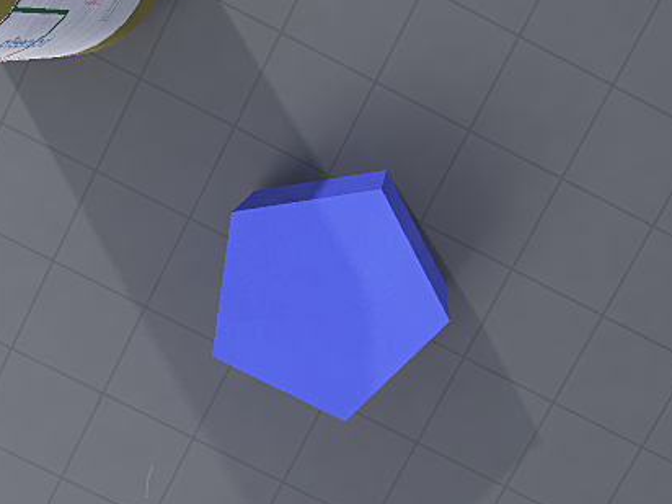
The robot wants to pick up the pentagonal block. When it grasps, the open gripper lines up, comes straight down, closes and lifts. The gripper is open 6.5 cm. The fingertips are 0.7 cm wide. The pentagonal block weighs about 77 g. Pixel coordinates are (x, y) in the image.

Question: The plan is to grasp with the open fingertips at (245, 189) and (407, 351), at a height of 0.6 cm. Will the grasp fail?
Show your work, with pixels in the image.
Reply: Way in: clear.
The fingers overlap it by 2.8 cm from their tips.
Width at the pads: 5.7 cm
Once gripped, the pads press on it head-on.
Weight: about 77 g
Center of mass: (330, 284), 0.4 cm horizontally from the middle of where it's gripped
The pads can hold that.
Answer: No
